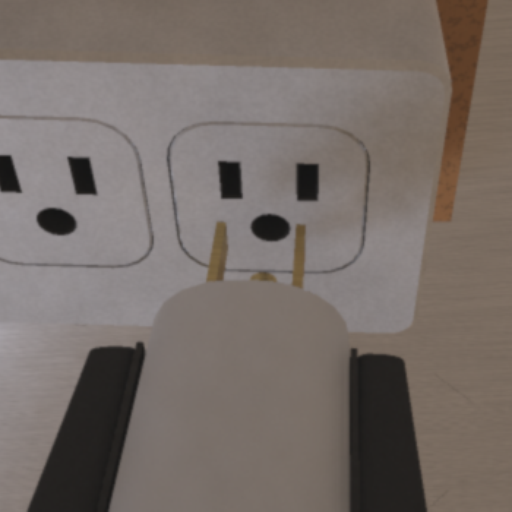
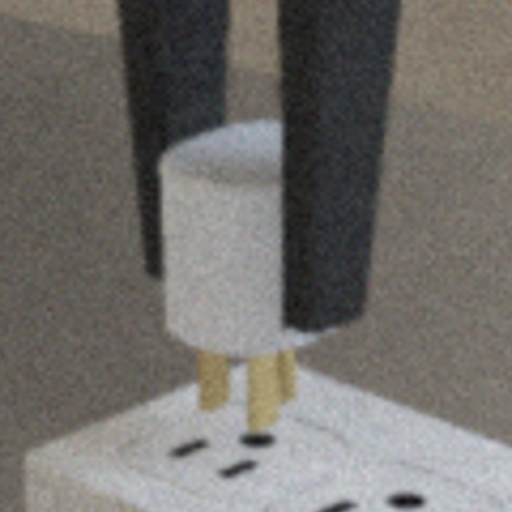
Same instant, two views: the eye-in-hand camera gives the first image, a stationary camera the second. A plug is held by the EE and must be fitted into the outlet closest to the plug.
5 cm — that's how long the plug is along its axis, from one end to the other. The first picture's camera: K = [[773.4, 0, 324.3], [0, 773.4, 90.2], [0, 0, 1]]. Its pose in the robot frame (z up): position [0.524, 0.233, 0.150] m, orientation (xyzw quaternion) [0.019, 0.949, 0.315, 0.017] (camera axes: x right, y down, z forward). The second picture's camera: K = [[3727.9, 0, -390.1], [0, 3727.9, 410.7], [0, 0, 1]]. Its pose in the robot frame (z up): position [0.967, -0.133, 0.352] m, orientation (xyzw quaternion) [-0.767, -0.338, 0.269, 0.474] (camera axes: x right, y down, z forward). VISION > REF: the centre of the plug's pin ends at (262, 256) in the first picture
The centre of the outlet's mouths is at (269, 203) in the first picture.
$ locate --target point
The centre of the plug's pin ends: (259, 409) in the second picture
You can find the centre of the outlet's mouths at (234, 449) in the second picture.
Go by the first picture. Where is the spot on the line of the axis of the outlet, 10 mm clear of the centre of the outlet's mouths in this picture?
(265, 248)

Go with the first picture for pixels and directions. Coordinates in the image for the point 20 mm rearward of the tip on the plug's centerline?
(251, 361)

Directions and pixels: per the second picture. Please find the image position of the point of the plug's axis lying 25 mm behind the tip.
(256, 283)

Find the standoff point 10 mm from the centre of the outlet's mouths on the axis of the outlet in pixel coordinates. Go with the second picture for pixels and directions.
(232, 400)

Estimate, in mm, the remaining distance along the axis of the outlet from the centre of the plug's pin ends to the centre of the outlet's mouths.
6.4 mm

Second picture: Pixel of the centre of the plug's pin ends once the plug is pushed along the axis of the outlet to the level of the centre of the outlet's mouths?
(260, 441)

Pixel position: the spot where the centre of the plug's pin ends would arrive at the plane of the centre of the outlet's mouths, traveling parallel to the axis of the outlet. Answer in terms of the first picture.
(265, 227)

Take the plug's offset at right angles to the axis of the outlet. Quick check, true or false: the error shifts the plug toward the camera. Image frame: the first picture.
False

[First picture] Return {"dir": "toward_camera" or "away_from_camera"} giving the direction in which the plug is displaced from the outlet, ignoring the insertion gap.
{"dir": "away_from_camera"}
